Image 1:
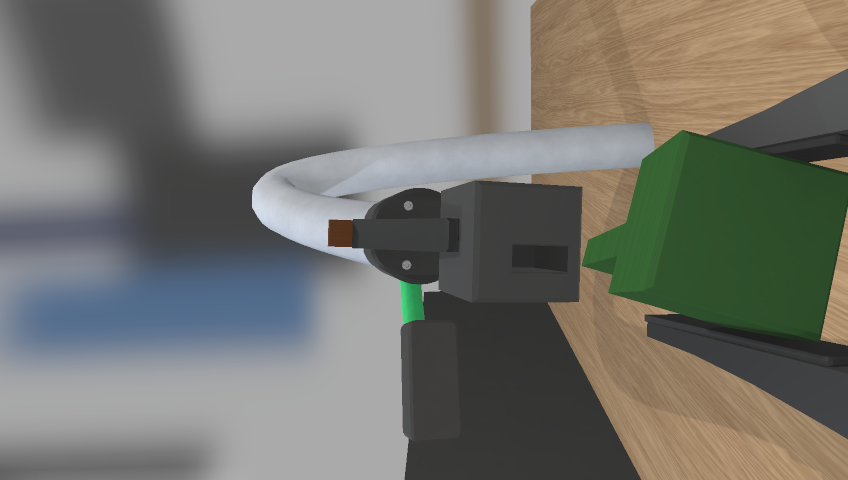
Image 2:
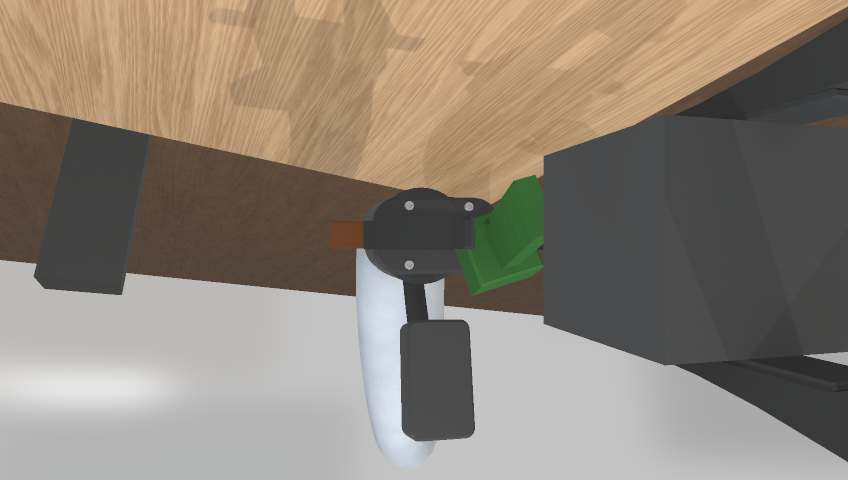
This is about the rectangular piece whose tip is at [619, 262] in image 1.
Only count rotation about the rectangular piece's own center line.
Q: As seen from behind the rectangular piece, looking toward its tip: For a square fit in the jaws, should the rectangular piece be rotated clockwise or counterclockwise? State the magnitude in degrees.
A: 14.6° counterclockwise
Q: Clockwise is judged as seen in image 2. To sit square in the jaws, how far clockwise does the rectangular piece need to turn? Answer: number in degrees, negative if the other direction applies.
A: 14.6
